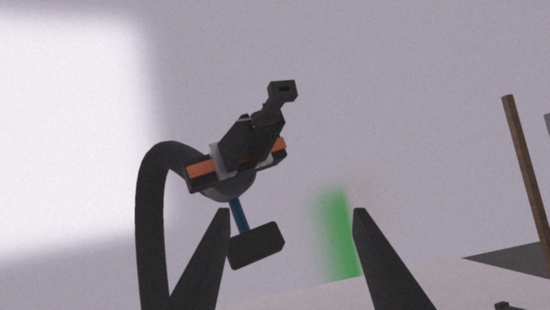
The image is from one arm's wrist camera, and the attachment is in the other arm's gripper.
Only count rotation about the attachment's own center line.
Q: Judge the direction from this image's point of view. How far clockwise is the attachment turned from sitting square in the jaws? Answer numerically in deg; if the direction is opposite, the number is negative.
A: 9.7
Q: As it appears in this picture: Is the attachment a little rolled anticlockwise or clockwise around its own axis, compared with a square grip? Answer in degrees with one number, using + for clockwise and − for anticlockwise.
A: 9.7
